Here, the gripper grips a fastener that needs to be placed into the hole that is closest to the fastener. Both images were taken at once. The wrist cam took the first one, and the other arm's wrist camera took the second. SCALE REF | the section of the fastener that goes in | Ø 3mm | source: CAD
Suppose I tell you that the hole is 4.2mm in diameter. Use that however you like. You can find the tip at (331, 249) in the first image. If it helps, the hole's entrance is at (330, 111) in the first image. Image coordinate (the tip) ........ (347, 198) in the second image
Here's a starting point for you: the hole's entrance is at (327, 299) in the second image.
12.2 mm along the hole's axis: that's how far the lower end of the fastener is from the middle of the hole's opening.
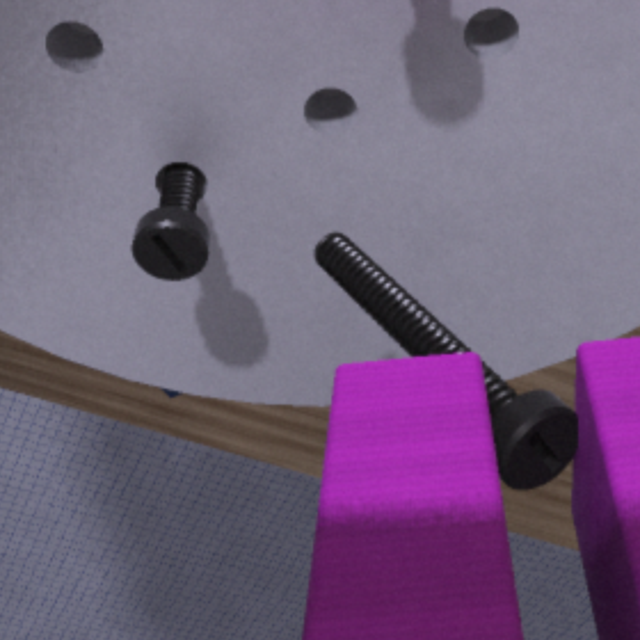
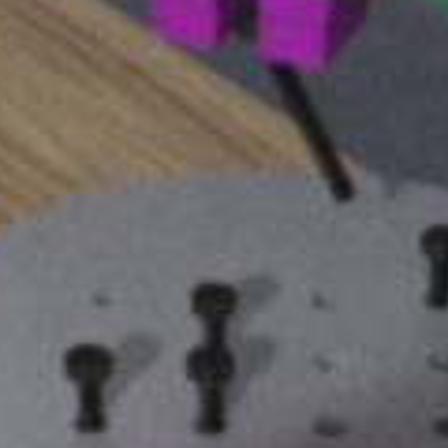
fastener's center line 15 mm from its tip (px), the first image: (440, 353)
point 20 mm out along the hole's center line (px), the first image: (332, 270)
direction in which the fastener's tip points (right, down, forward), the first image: [-0.52, -0.47, 0.71]
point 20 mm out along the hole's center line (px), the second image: (332, 155)
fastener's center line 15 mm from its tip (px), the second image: (293, 92)
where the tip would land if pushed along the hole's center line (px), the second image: (344, 284)
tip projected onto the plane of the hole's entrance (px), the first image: (330, 157)
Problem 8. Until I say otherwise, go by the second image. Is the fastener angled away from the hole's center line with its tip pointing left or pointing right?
right
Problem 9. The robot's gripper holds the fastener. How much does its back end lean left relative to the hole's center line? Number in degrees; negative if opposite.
27
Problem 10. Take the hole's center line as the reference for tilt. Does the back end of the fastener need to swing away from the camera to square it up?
No
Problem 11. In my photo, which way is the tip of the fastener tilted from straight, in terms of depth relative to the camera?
Toward the camera
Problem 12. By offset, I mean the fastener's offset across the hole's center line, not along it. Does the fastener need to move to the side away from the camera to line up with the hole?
No
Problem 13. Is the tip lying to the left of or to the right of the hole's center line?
right
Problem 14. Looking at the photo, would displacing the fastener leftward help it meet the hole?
Yes
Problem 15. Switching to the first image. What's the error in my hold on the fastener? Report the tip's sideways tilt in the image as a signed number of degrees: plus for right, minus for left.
-27°
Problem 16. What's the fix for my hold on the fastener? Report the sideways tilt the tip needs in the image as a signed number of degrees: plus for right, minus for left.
27°
